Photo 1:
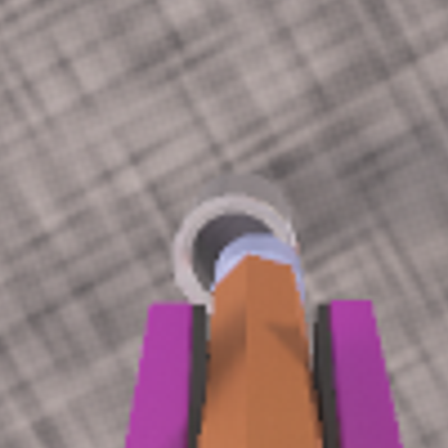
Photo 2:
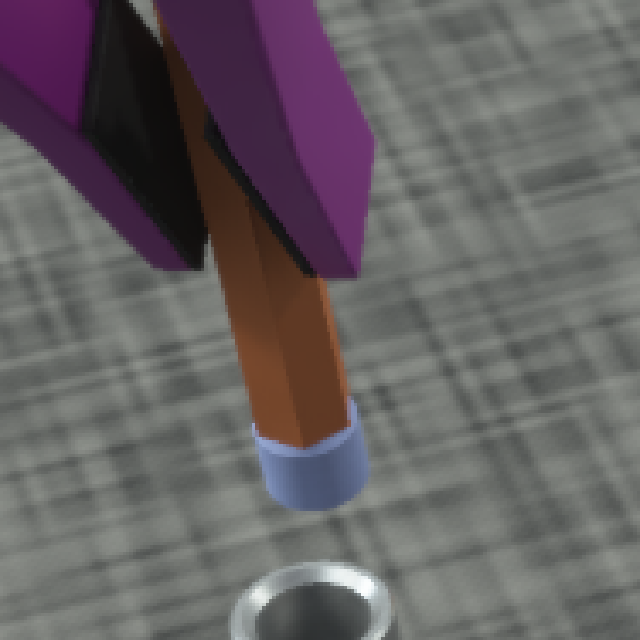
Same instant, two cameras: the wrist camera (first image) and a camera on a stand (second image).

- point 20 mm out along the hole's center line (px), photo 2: (283, 457)
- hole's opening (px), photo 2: (312, 611)

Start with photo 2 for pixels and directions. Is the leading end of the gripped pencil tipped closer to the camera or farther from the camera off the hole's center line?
farther

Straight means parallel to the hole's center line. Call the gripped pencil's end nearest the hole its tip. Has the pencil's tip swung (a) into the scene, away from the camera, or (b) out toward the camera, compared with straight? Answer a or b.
a
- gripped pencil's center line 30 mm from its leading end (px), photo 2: (267, 256)
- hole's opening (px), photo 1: (235, 258)

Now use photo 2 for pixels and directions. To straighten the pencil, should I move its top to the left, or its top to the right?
Top to the right

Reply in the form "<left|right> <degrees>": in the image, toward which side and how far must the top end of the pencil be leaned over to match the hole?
right 2
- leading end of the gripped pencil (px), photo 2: (319, 481)
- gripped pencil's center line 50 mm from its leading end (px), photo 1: (263, 437)
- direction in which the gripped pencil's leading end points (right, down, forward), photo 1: [-0.02, -0.20, 0.98]
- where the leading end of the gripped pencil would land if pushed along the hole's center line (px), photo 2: (342, 610)
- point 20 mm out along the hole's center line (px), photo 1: (232, 282)
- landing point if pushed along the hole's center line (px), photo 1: (258, 254)
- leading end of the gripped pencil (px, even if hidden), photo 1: (258, 274)

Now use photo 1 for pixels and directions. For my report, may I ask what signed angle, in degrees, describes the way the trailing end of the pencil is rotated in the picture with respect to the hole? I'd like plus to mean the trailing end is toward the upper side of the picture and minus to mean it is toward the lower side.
-7°

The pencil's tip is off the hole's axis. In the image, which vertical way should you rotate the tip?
Down
